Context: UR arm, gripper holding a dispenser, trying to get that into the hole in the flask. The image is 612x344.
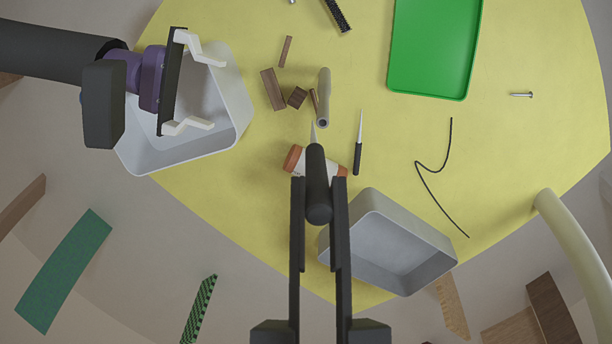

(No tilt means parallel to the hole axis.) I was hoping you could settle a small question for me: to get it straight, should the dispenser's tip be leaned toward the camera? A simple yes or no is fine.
Yes
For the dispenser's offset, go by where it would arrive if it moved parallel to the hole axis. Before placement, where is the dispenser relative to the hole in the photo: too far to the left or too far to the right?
It's too far to the left.
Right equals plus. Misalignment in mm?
-7.4 mm
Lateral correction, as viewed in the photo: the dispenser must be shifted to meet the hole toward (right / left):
Right
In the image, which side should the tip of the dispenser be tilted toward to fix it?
Right
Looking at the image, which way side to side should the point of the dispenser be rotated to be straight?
Right
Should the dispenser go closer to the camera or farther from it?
Farther
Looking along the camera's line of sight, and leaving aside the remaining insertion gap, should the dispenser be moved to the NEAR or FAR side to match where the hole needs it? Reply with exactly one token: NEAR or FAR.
FAR
